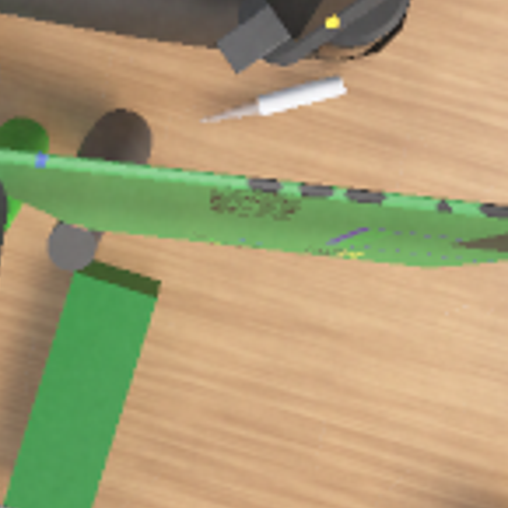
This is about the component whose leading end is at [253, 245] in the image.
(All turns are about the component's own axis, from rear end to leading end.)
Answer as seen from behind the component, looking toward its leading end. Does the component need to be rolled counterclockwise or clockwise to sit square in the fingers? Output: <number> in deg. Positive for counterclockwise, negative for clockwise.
+6
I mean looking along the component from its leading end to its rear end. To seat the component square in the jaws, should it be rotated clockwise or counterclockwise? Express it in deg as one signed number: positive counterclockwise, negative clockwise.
-6
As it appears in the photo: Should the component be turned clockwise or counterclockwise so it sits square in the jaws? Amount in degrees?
counterclockwise, 6°
